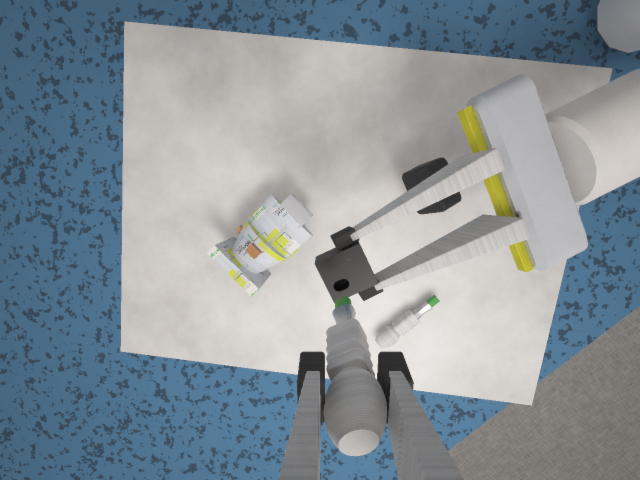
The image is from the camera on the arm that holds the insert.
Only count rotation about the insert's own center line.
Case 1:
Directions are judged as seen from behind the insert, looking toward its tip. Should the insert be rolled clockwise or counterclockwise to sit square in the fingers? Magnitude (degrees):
25.5° clockwise
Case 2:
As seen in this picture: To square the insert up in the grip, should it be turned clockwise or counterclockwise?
clockwise
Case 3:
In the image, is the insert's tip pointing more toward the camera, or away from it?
away
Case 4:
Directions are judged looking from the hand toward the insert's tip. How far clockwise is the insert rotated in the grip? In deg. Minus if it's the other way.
-25.5
